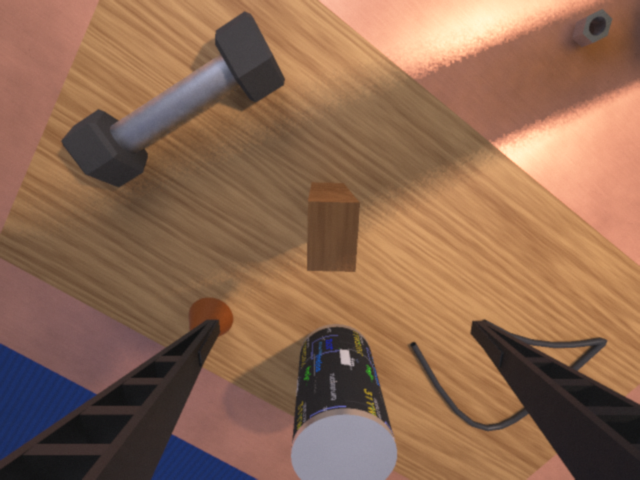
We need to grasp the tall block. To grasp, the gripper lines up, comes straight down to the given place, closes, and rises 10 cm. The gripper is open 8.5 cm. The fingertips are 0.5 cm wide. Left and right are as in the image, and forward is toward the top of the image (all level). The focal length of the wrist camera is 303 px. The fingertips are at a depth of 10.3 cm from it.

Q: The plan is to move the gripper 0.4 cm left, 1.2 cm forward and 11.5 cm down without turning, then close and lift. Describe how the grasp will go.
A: It's held firmly, and lifts cleanly.

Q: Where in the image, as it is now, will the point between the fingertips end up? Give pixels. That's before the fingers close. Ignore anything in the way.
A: (324, 219)

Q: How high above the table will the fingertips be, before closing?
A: 6.5 cm

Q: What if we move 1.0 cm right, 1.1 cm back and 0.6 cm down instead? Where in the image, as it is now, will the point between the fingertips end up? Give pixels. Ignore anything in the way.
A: (372, 342)

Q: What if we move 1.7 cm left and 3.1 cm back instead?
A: (296, 400)

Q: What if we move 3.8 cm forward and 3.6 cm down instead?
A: (340, 198)

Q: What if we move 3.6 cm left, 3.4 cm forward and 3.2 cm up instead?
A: (185, 268)
